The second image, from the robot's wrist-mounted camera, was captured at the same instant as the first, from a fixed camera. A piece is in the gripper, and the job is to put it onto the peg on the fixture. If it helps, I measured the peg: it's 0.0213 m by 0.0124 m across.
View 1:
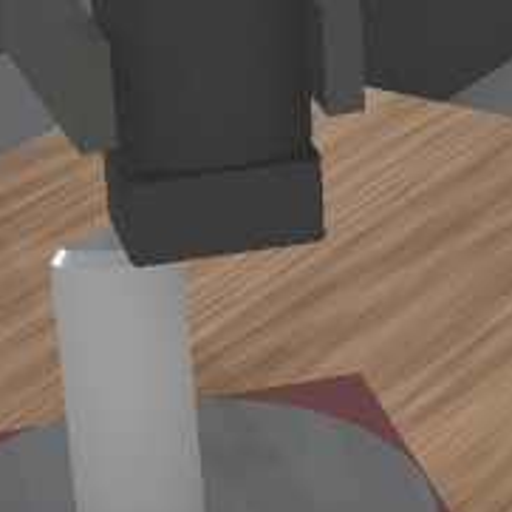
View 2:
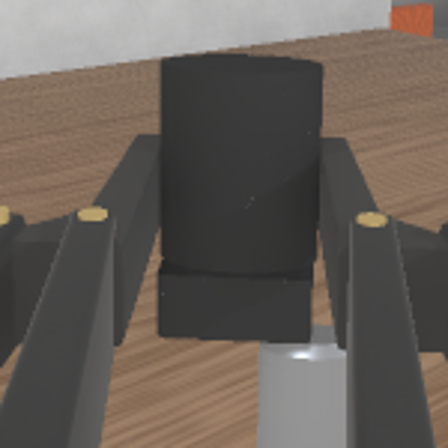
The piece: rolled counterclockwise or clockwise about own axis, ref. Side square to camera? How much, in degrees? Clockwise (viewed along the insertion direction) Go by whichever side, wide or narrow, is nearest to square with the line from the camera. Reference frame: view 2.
clockwise, 4°

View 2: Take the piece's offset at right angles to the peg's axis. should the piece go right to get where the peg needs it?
yes

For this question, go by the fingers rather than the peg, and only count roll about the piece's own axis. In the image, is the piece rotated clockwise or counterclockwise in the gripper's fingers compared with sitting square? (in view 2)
clockwise

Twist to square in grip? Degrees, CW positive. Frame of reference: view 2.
-3°

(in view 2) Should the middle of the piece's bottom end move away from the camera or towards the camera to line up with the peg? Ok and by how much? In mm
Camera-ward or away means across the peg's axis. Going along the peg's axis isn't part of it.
towards, 4.5 mm

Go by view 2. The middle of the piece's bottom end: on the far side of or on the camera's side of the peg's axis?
far side

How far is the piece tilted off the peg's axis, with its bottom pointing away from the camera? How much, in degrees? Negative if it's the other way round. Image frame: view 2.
0
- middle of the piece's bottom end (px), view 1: x=215, y=227
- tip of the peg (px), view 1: x=114, y=239
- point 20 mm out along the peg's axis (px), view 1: x=103, y=118
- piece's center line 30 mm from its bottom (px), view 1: x=202, y=42
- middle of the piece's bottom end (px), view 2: x=237, y=315
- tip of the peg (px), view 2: x=311, y=334
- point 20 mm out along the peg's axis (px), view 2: x=314, y=241
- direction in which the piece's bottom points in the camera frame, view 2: [-0.02, 0.98, 0.17]
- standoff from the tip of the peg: 1.4 mm
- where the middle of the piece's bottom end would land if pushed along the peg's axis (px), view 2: x=237, y=321
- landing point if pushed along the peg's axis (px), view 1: x=216, y=235
